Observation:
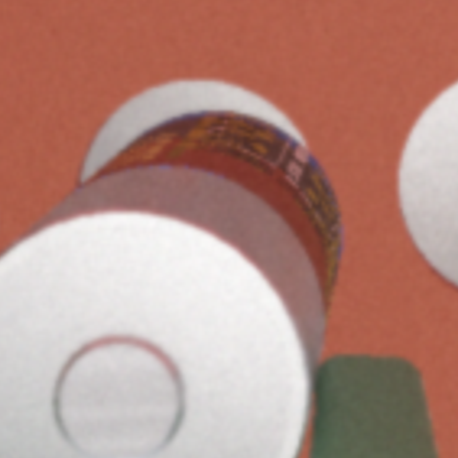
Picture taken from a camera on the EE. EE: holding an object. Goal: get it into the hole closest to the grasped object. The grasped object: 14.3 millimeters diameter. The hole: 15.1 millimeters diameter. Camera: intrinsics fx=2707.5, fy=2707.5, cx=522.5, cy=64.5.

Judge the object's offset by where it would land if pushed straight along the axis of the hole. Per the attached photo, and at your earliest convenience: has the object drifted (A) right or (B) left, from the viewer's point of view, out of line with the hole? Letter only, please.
A
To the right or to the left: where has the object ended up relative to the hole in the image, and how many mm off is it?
To the right, 2.1 mm
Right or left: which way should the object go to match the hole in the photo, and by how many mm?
Left, 2.1 mm
